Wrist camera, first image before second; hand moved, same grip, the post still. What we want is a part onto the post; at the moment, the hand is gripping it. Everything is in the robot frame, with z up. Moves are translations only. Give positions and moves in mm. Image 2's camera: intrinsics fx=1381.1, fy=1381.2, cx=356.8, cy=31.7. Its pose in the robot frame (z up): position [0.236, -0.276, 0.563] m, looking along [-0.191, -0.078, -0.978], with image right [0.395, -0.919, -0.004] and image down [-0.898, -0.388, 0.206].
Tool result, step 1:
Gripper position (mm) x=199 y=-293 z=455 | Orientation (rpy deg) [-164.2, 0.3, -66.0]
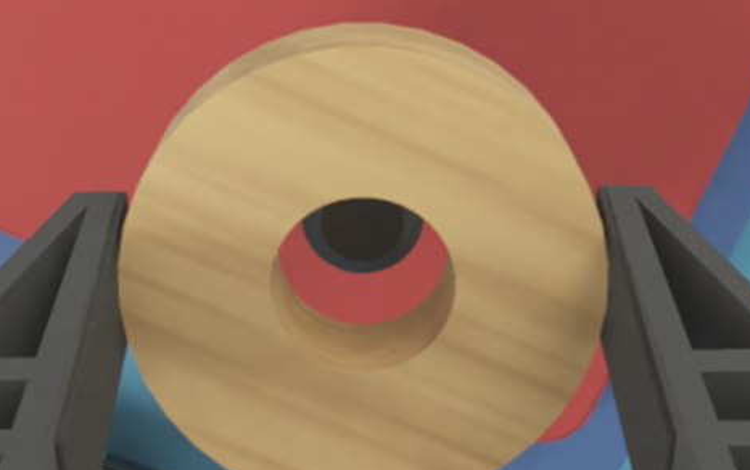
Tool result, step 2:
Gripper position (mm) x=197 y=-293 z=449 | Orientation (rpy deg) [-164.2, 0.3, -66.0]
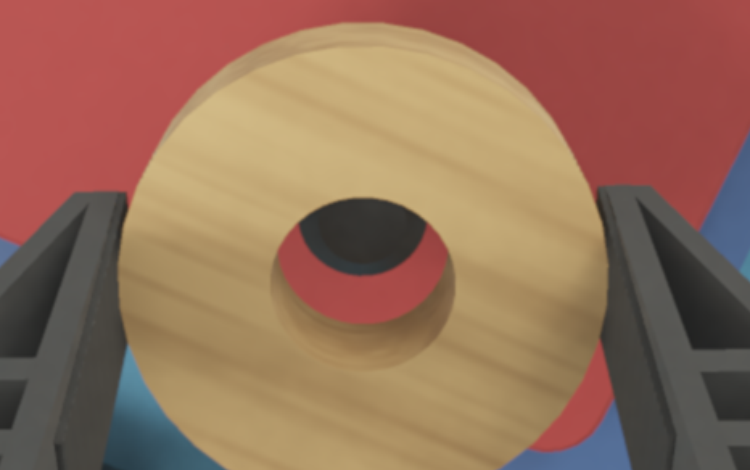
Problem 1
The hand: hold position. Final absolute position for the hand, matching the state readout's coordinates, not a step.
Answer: x=197 y=-293 z=449
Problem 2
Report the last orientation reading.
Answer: [-164.2, 0.3, -66.0]
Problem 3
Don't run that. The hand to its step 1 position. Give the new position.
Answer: x=199 y=-293 z=455
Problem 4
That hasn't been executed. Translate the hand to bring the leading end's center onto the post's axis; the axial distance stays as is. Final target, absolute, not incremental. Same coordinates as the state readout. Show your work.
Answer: Now at x=197 y=-293 z=449
Move by x=2 y=1 z=0
x: 197 + 2 = 199
y: -293 + 1 = -292
z: 449 + 0 = 449
So: x=199 y=-292 z=449
